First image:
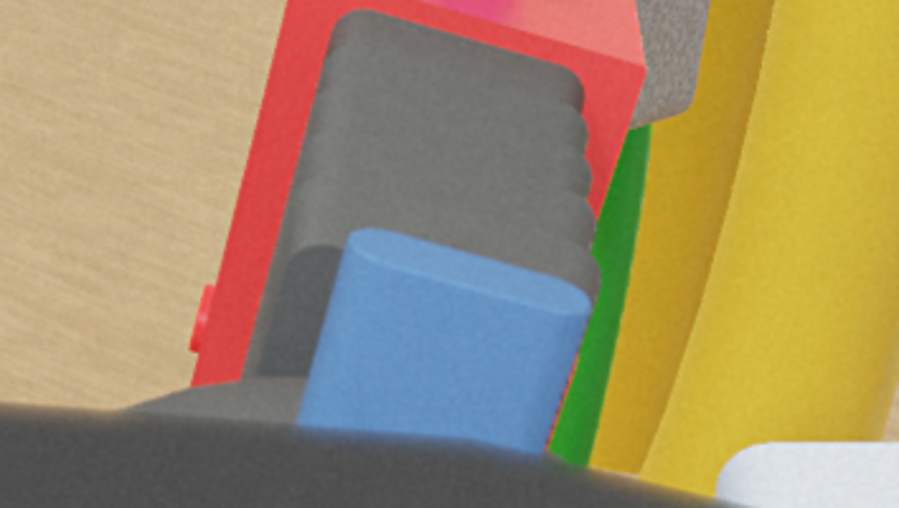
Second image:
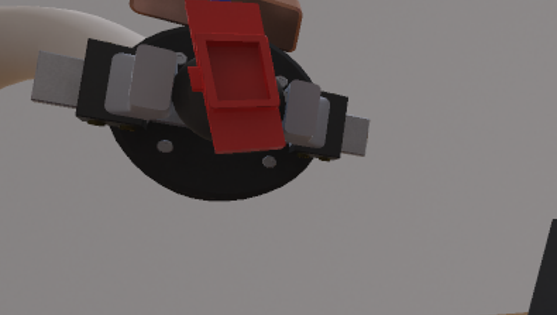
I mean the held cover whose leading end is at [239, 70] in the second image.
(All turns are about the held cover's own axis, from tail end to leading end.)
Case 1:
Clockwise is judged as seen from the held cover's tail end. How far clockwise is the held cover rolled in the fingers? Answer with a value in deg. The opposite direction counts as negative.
+16
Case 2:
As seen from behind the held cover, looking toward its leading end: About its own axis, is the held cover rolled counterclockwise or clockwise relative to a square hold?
Clockwise
